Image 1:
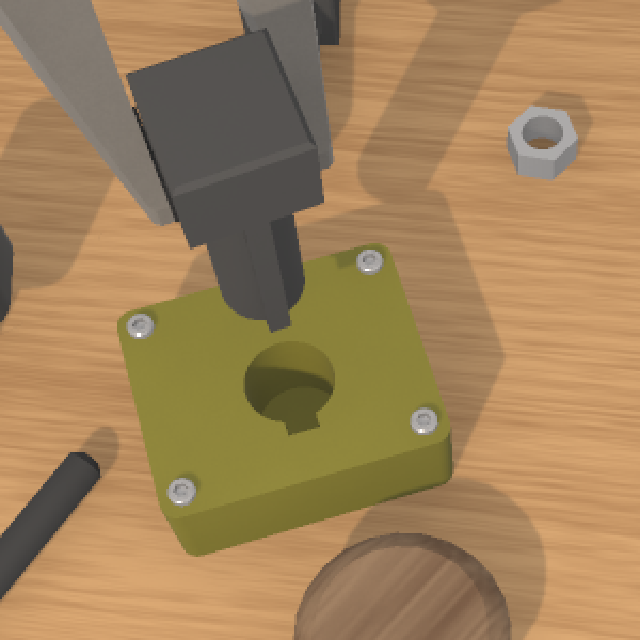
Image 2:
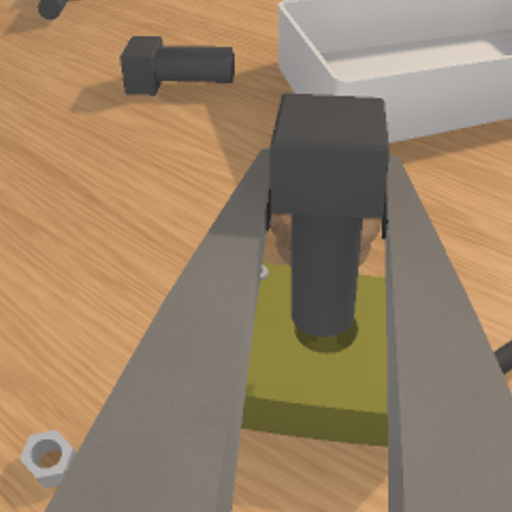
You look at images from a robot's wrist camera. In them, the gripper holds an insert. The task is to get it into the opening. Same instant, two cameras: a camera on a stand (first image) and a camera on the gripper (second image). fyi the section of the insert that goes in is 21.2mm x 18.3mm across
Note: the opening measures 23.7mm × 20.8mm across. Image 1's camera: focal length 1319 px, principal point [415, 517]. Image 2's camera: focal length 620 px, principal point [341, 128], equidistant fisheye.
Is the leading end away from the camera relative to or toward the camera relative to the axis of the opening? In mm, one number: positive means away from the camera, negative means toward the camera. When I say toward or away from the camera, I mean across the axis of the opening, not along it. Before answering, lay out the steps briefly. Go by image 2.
Image 2: leading end at [322, 313], opening at [326, 327]
Image 1: leading end at [262, 281], opening at [289, 381]
Let g be the gap along the axis, d the offset away from image 2's camera, and s the offset to the right in image 2
s ≈ -1.3 mm
In image 2 it looks 4.0 mm out along the axis: 0.6 g + 0.8 d = 4.0
In image 1 it looks 22.0 mm out along the axis: 0.5 g - 0.86 d - 0.07 s = 22.0
Solving: g = 22.9 mm, d = -12.2 mm
So: -12.2
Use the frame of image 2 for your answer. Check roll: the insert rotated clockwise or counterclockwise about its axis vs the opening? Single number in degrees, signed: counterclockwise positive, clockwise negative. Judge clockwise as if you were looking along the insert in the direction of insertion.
5
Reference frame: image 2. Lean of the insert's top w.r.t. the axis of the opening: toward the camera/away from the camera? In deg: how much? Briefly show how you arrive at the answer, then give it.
If it were straight, the insert would be seen about 38° from end-on
It's seen about 45° from end-on
Its top leans 45 - 38 = 7° away from the camera, so its leading end points toward the camera
So: away, 7°
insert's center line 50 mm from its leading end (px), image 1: [230, 150]
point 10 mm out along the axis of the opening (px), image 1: [283, 359]
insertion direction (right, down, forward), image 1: [0.05, 0.39, 0.92]
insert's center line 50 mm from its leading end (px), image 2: [329, 165]
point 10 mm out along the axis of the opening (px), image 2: [327, 308]
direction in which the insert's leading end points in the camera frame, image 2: [-0.05, 0.88, 0.47]
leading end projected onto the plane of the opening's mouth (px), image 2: [320, 357]
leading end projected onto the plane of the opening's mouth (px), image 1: [278, 336]
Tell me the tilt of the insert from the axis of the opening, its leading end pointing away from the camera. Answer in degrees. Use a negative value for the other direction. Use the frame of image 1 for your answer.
7
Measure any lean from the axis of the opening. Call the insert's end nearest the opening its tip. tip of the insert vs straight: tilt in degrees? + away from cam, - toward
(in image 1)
+7°
